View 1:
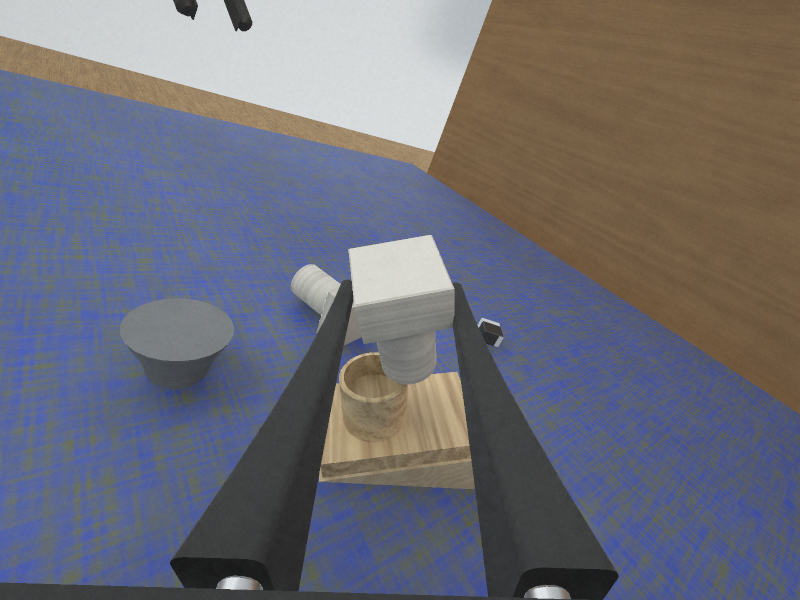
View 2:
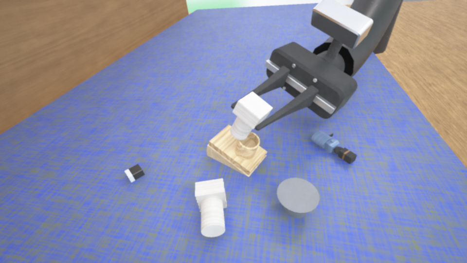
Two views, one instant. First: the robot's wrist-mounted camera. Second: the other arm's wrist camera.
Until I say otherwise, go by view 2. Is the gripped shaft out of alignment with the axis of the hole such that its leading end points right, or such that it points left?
Left
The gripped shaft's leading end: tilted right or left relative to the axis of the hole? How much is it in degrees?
Left, 10.3 deg
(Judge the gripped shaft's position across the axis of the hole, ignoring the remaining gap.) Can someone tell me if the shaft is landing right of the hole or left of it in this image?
It's landing left of it.
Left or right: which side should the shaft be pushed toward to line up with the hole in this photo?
right
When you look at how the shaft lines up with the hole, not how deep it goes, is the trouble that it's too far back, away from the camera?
Yes
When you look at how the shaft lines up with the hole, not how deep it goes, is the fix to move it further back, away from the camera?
No
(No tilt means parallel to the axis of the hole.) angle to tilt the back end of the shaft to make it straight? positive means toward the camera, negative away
+4.7°
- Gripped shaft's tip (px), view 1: (408, 361)
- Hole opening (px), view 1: (373, 374)
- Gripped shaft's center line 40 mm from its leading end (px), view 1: (399, 287)
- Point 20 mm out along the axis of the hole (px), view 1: (372, 336)
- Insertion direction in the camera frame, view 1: [-0.02, 0.83, 0.55]
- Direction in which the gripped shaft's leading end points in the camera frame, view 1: [0.09, 0.73, 0.68]
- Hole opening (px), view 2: (249, 139)
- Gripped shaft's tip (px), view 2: (238, 132)
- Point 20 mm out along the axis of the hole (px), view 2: (253, 129)
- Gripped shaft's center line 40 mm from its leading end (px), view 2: (252, 110)
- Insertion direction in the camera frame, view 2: [-0.18, 0.63, 0.75]
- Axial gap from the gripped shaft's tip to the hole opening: 3 mm
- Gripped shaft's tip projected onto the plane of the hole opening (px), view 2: (238, 134)
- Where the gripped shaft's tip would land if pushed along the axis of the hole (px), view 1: (408, 366)
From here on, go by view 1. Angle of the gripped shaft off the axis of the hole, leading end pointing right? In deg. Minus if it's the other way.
6.7
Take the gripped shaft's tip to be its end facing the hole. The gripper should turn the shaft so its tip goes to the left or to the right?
So the tip goes to the left.
